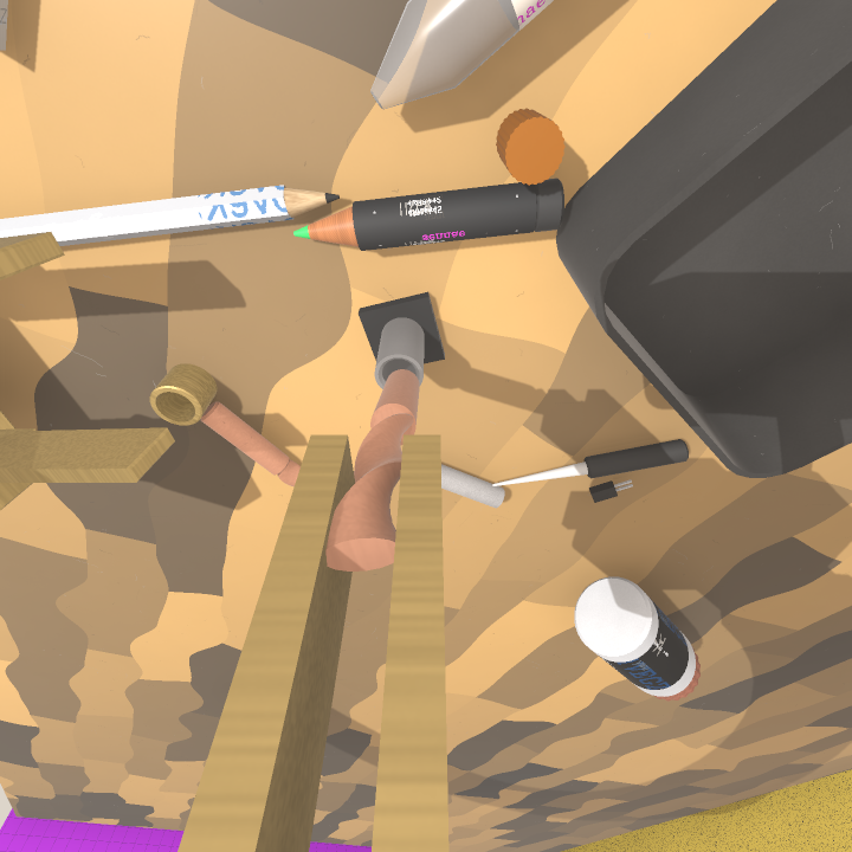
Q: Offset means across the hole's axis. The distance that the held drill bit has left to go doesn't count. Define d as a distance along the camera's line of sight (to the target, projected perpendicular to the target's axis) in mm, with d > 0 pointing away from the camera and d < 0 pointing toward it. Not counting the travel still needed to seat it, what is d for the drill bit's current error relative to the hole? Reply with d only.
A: -1
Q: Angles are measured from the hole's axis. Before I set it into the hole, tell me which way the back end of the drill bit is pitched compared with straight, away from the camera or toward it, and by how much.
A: Toward the camera by 20.7°
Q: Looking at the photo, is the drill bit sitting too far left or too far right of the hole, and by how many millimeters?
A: Too far right, 2 mm
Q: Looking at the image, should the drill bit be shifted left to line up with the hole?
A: Yes
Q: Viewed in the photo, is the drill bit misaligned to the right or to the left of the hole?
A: Right
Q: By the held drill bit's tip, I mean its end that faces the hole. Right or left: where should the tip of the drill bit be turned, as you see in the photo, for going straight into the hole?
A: left
